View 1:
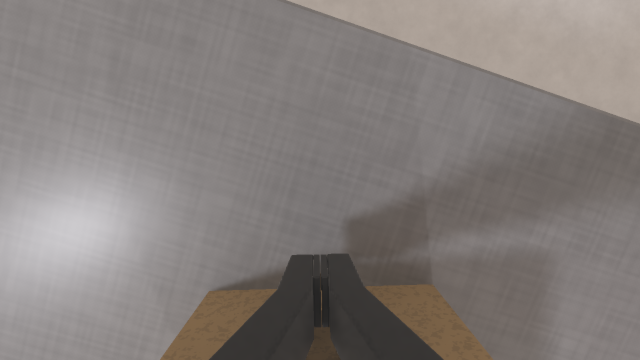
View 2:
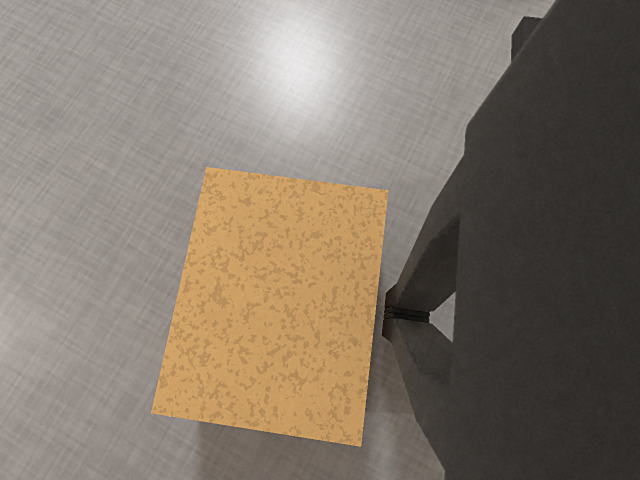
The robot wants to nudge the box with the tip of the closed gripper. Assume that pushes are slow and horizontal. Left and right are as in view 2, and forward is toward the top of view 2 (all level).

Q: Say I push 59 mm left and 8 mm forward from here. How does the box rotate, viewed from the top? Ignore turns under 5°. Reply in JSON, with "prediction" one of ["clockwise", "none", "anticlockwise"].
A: {"prediction": "none"}
